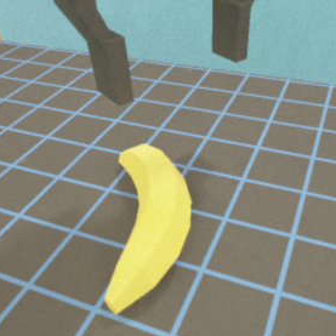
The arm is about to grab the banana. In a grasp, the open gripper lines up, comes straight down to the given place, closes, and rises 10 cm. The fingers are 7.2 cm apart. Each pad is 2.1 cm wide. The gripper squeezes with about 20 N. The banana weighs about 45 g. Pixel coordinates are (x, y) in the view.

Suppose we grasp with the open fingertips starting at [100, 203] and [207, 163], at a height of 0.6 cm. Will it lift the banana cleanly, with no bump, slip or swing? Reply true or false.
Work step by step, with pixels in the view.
Way in: clear.
The fingers overlap it by 1.8 cm from their tips.
Width at the pads: 2.9 cm
Once gripped, the pads press on it head-on.
Weight: about 45 g
Center of mass: [154, 205], 2.5 cm horizontally from the middle of where it's gripped
The pads can hold that.
Answer: true
